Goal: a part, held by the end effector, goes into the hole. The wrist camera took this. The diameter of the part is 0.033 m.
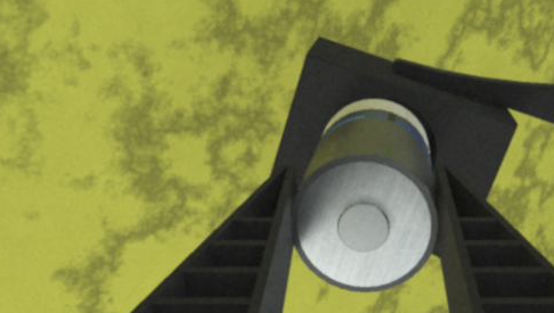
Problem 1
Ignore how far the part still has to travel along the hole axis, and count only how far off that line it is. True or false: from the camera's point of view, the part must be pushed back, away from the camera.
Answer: True
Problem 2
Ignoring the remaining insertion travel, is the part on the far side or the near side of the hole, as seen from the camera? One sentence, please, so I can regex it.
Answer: It is on the near side.
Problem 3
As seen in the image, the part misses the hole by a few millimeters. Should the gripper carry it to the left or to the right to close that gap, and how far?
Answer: To the right, 2.2 mm
